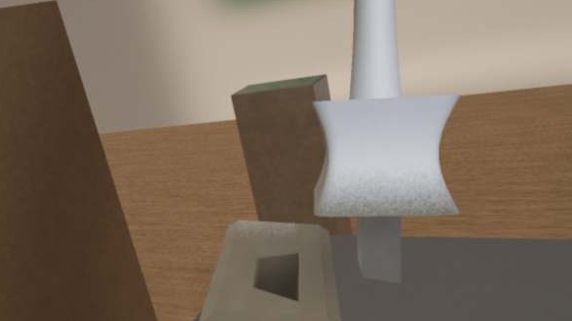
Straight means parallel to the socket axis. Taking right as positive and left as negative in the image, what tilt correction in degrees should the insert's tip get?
-5°

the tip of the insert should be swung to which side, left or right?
left

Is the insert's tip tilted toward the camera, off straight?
Yes.

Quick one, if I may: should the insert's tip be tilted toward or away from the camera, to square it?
Away

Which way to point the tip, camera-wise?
Away from the camera.

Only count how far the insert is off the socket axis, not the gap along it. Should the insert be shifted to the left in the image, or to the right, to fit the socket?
It should be shifted to the left.

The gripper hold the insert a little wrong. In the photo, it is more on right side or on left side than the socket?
Right side
